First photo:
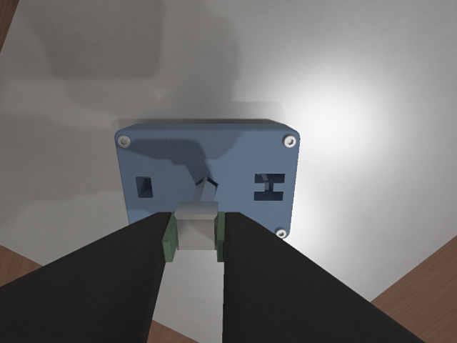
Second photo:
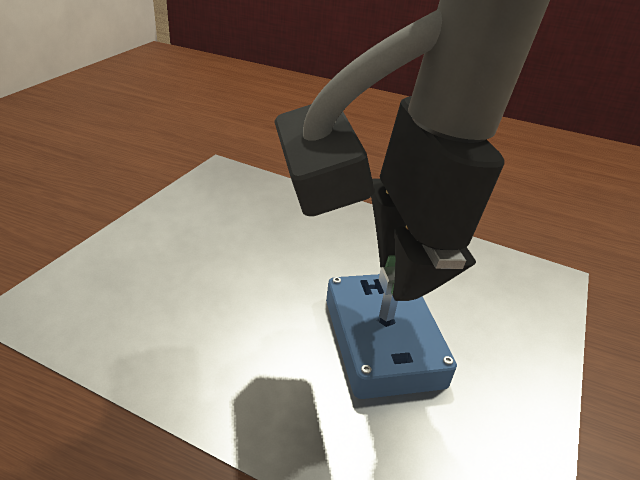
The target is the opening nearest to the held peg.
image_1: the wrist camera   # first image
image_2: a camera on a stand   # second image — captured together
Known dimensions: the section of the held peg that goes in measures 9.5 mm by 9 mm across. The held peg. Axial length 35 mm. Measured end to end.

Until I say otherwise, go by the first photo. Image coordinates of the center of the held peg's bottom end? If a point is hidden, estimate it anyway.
[205, 189]
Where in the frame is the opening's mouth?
[206, 187]
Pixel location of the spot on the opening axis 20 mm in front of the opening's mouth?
[202, 207]
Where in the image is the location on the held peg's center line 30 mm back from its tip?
[198, 225]
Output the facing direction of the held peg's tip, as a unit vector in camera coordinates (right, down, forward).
[0.00, -0.32, 0.95]
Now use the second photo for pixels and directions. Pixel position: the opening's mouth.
[386, 319]
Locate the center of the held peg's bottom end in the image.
[386, 315]
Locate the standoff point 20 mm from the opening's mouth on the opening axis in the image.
[391, 296]
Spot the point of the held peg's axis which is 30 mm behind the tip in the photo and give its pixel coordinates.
[394, 279]
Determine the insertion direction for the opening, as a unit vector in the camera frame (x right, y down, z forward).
[-0.08, 0.80, 0.60]
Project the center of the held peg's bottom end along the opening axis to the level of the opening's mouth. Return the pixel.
[385, 319]
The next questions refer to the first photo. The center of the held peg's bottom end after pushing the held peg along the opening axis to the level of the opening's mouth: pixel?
[206, 186]
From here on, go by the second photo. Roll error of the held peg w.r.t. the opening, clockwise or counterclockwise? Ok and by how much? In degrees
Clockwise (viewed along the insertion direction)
0 degrees
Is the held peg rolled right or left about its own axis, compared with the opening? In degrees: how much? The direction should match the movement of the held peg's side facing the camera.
0 degrees
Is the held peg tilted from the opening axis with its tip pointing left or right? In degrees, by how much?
0 degrees
